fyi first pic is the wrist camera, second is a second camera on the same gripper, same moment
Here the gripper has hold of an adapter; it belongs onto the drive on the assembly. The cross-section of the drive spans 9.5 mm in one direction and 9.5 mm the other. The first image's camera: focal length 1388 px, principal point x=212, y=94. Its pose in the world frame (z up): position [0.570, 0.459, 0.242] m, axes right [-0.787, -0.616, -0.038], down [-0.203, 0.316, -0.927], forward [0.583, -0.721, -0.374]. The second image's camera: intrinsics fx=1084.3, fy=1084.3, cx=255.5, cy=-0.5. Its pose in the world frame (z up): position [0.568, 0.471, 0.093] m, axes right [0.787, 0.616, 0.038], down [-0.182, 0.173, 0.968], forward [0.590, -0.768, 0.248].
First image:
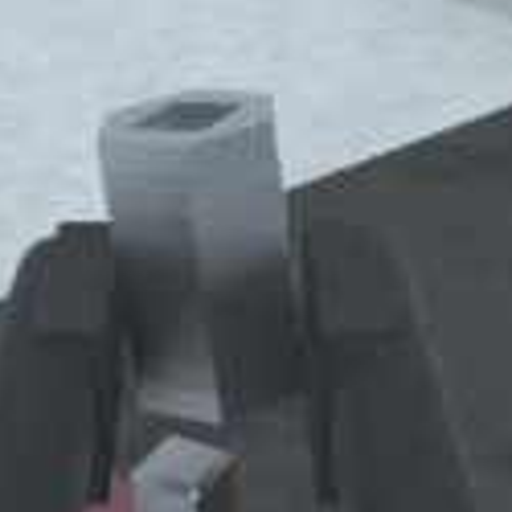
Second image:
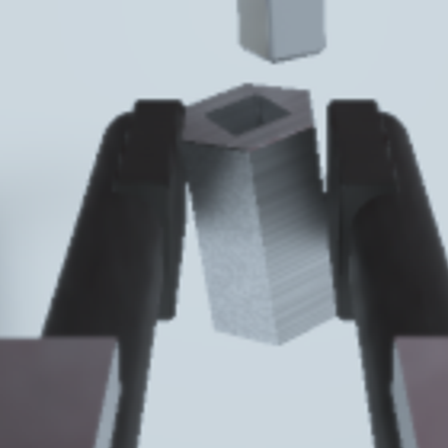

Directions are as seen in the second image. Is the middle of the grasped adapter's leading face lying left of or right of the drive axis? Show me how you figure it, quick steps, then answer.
Leading end at x=246, y=114, drive at x=282, y=52
Gap along the axis ≈ 9.9 mm
Pushed straight on, it lands at x=244, y=50
Its miss has a component of 37.8 px left
Scale that way ≈ 6.91 px/mm
Offset = 37.8 / 6.91 = 5.5 mm
So: Left

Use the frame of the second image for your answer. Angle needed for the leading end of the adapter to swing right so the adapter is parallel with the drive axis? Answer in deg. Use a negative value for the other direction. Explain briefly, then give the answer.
Leading end at x=246, y=114
30 mm back along its center line: x=272, y=283
If it were straight, that would be at x=254, y=296
The difference has a component of 18.3 px right
At about 6.4 px/mm, that's 18.3 / 6.4 = 2.9 mm
Its rear end leans asin(2.9 / 30) = 6° that way, so its leading end points left
So: 6

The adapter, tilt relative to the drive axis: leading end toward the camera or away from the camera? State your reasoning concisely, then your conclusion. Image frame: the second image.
Leading end at x=246, y=114
30 mm back along its center line: x=272, y=283
If it were straight, that would be at x=254, y=296
The difference has a component of 10.5 px away from the camera
At about 3.25 px/mm, that's 10.5 / 3.25 = 3.2 mm
Its rear end leans asin(3.2 / 30) = 6° that way, so its leading end points toward the camera
So: Toward

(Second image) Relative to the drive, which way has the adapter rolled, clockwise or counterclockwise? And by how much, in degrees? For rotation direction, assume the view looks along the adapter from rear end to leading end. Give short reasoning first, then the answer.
Across its leading end, its midline runs from x=184, y=138 to x=305, y=90
Matched to the drive, that would run from x=183, y=138 to x=306, y=91
So it's rolled about 1° clockwise
So: Clockwise, 1°
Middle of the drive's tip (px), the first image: x=181, y=459
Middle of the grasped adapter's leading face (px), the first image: x=224, y=379
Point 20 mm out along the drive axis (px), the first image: x=173, y=316
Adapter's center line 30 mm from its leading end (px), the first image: x=189, y=142
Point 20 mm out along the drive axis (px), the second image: x=286, y=181
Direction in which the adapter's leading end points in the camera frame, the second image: [-0.13, -0.93, -0.35]
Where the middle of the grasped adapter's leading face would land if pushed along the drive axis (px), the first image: x=226, y=448
